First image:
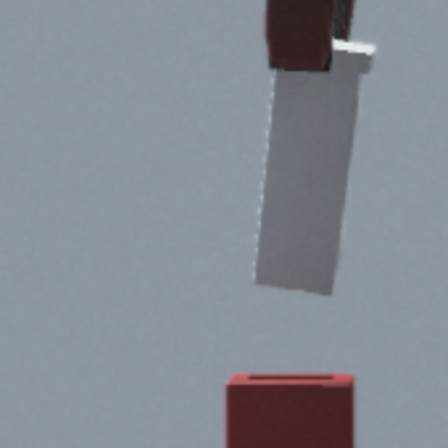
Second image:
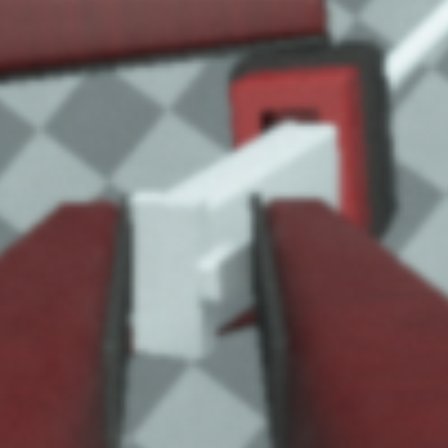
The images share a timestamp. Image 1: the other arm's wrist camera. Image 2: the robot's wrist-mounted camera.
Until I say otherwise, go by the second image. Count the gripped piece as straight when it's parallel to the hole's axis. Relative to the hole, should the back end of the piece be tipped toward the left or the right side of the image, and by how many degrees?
Toward the right side, 16 degrees
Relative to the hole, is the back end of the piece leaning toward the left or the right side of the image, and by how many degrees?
Toward the left side, 16 degrees
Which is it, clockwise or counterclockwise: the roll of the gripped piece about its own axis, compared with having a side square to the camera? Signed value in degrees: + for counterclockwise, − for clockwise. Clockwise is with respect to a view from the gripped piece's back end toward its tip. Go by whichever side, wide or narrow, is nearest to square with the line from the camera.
-35
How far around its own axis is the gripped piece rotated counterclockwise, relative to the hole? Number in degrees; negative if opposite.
-5
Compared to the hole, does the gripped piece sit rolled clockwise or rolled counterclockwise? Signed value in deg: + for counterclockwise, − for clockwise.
-5
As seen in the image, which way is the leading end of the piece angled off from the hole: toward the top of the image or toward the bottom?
top
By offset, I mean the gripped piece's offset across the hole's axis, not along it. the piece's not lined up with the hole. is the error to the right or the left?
to the right
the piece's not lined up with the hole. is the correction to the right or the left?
to the left
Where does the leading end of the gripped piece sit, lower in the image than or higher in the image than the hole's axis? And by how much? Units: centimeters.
0.01 cm lower
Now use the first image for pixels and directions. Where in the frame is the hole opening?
(291, 377)
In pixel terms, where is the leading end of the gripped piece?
(295, 284)
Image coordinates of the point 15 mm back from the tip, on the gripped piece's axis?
(310, 149)
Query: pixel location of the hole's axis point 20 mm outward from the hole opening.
(291, 191)
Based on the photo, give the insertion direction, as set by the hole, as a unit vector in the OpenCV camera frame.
[0.00, 0.98, 0.19]
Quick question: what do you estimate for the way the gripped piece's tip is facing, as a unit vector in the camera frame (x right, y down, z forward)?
[-0.11, 0.88, 0.47]
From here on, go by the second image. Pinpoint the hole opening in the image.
(293, 166)
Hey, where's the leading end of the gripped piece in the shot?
(311, 182)
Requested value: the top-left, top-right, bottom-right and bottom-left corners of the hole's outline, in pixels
(258, 110), (319, 105), (328, 223), (267, 227)
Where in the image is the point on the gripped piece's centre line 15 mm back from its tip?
(231, 235)
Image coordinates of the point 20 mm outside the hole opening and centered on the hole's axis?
(262, 196)
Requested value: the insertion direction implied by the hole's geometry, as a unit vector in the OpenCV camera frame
[0.16, -0.13, 0.98]
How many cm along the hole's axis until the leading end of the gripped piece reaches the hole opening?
1.00 cm
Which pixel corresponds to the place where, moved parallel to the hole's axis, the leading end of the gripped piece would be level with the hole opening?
(324, 168)
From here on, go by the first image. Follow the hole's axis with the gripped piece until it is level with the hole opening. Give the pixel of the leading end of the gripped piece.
(295, 375)
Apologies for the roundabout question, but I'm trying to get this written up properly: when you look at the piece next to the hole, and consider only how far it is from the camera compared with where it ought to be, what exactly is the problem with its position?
It's too far from the camera
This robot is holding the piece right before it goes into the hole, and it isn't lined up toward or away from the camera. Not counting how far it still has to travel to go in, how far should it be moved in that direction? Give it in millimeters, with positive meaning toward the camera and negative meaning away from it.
+2.5 mm
